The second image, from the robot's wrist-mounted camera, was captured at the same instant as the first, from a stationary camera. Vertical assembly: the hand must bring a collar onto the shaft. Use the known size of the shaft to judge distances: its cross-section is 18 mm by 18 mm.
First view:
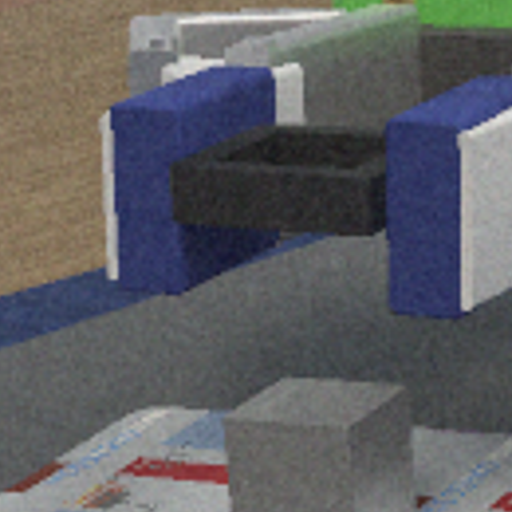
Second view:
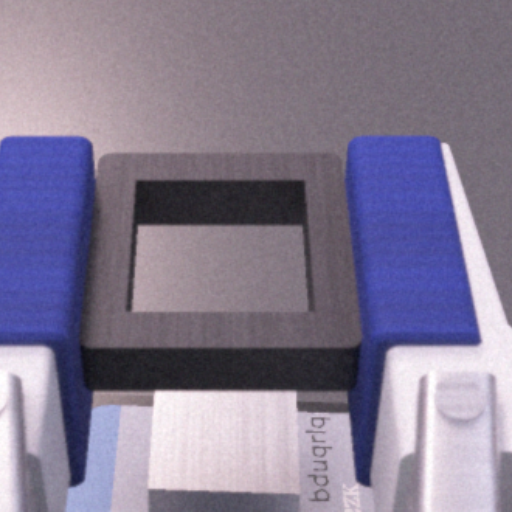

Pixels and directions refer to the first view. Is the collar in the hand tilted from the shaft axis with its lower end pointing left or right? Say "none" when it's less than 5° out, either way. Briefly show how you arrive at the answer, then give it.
Lower end at [315, 206]
10 mm back along its center line: [313, 129]
If it were straight, that would be at [310, 129]
The difference has a component of 3.8 px right
At about 7.97 px/mm, that's 3.8 / 7.97 = 0.5 mm
Its tail end leans asin(0.5 / 10) = 3° that way, so its lower end points left
Final answer: none

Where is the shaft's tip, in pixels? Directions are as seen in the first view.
[315, 401]

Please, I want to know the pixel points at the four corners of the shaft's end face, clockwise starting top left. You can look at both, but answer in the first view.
[222, 417], [285, 376], [408, 385], [348, 427]

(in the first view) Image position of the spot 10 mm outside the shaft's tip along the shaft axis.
[310, 328]

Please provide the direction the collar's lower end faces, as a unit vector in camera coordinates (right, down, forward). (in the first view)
[0.07, 0.95, 0.30]

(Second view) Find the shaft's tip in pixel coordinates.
[225, 427]

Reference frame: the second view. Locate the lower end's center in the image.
[220, 288]

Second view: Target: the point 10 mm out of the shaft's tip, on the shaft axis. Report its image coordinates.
[228, 375]

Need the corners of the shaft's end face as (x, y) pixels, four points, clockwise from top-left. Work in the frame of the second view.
[156, 367], [295, 372], [300, 493], [147, 488]

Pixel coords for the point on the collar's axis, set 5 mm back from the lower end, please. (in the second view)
[220, 257]

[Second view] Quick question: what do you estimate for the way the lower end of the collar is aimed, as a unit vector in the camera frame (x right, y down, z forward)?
[0.00, 0.78, 0.62]

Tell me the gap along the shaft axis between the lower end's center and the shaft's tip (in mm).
26.0 mm

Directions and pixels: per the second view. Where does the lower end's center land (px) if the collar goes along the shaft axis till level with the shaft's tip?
[212, 435]

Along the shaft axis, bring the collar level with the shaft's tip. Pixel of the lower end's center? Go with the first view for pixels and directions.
[330, 399]
